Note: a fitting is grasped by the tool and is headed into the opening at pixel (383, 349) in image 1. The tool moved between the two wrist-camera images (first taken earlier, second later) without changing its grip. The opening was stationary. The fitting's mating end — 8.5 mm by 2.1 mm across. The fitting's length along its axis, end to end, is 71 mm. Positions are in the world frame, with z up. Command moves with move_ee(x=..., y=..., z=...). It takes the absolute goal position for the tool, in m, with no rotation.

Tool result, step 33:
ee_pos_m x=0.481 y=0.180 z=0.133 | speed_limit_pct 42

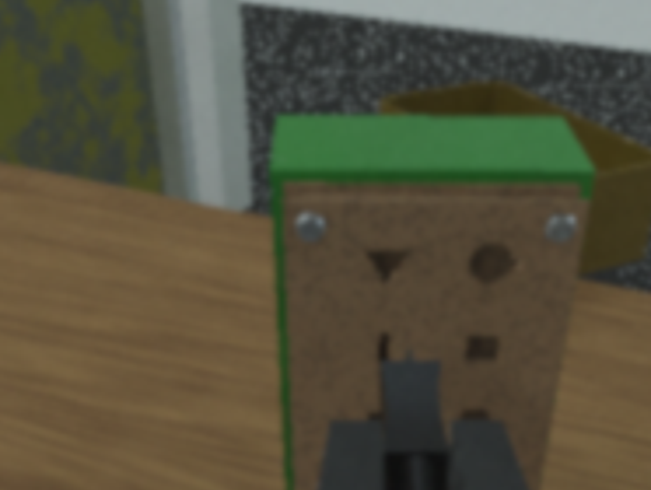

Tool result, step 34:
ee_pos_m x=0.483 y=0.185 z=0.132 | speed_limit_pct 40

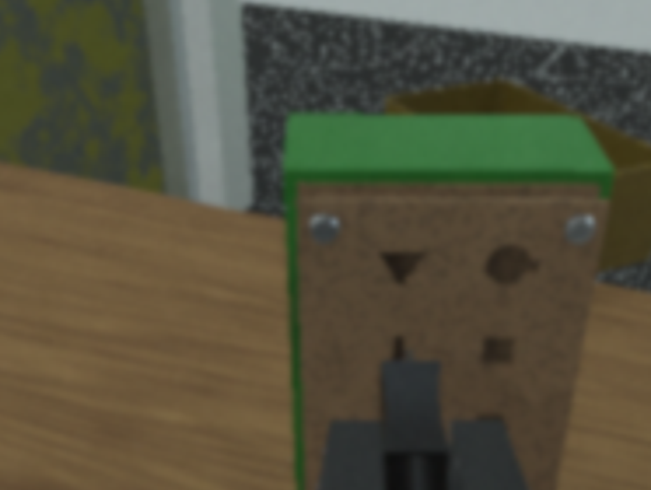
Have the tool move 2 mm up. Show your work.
Now at x=0.483 y=0.185 z=0.132
Move by x=0.000 y=0.000 z=0.002
x: 0.483 + 0.000 = 0.483
y: 0.185 + 0.000 = 0.185
z: 0.132 + 0.002 = 0.134
Answer: move_ee(x=0.483, y=0.185, z=0.134)
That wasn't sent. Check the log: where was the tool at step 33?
x=0.481 y=0.180 z=0.133
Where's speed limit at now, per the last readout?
40%
